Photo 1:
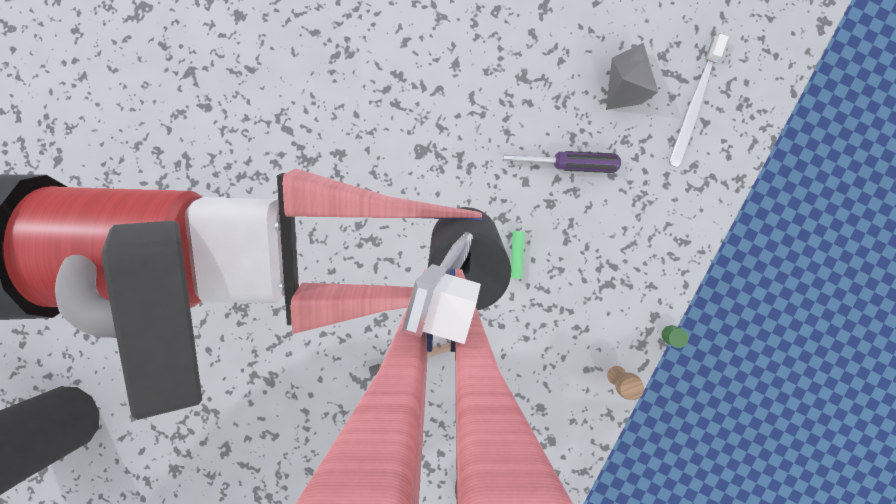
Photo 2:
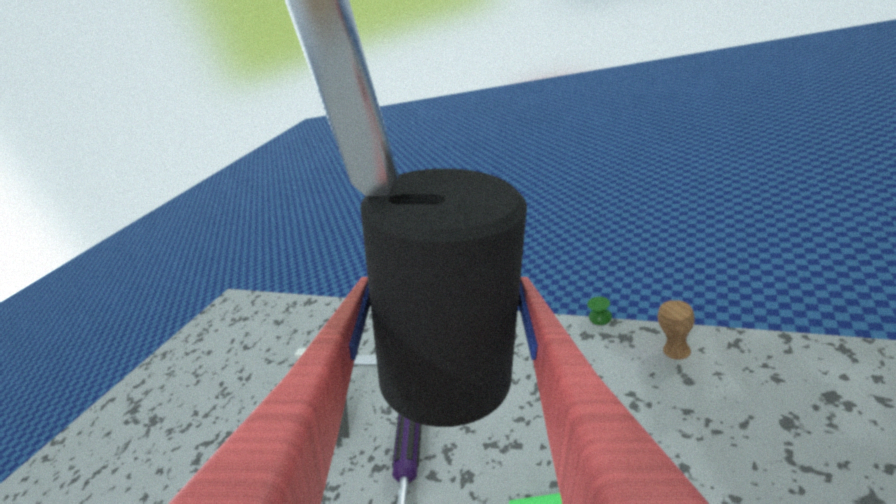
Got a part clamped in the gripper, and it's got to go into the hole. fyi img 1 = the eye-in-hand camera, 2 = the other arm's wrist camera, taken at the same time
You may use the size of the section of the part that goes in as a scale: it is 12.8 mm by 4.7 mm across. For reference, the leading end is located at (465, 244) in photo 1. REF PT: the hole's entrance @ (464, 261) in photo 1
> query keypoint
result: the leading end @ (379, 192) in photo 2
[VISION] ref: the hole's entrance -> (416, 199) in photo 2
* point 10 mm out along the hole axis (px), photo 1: (464, 268)
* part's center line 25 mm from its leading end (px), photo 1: (461, 249)
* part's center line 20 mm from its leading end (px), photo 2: (354, 116)
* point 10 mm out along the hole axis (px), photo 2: (415, 161)
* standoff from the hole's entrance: 1.6 mm
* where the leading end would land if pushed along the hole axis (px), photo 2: (379, 198)
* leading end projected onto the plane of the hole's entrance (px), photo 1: (465, 243)

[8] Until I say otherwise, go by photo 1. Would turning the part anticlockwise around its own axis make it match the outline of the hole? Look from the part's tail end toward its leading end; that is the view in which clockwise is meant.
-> yes

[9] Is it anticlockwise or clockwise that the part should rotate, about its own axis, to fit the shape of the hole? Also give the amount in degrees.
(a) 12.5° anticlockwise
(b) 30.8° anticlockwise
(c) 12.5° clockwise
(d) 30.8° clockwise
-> a

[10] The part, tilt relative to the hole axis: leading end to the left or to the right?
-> right

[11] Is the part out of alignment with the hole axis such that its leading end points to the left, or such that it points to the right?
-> right

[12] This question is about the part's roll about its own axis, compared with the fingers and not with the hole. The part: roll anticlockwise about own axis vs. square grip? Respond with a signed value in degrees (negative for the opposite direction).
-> -15.0

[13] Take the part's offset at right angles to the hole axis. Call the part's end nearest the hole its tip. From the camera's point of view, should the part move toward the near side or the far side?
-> Toward the far side.

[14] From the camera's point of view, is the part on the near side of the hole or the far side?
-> The near side.

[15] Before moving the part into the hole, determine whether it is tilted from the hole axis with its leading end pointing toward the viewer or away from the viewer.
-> away

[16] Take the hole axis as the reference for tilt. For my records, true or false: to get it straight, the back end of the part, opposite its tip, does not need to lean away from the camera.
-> False

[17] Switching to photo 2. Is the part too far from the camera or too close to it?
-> Too far from the camera, by 1.5 mm.
